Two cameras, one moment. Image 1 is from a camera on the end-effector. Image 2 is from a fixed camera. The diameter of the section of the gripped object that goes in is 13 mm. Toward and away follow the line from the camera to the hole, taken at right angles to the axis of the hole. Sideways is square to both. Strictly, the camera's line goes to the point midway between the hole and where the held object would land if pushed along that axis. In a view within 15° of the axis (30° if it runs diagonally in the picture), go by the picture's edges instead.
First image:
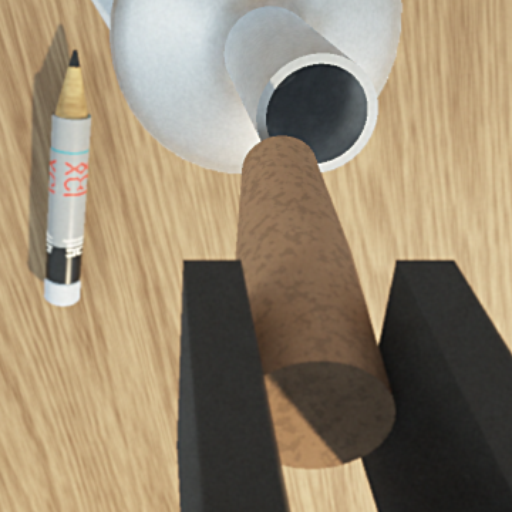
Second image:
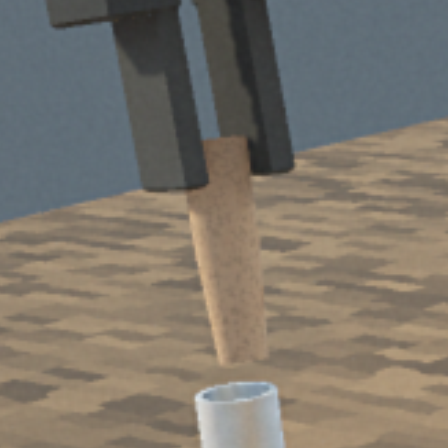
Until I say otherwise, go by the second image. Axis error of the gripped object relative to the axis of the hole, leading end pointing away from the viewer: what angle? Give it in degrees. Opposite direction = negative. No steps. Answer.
-12
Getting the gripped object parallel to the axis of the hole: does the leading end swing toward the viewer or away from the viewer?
away
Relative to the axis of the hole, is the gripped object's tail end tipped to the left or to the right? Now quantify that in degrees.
left, 1°
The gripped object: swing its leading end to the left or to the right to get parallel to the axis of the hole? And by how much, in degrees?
left, 1°
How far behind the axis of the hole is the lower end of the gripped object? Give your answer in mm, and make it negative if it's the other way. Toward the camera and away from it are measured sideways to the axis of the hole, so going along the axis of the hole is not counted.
8
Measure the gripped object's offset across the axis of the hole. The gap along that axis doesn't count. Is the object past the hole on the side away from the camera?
Yes
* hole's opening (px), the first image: (316, 115)
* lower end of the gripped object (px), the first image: (279, 169)
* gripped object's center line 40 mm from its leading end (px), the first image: (309, 381)
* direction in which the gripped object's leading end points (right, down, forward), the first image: [0.07, -0.61, 0.79]
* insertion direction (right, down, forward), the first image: [0.00, -0.45, 0.89]
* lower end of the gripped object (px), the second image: (244, 361)
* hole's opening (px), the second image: (236, 392)
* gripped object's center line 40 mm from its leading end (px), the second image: (215, 163)
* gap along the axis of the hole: 4 mm
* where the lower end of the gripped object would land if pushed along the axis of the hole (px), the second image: (246, 382)
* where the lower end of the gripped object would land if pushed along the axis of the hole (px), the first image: (274, 159)
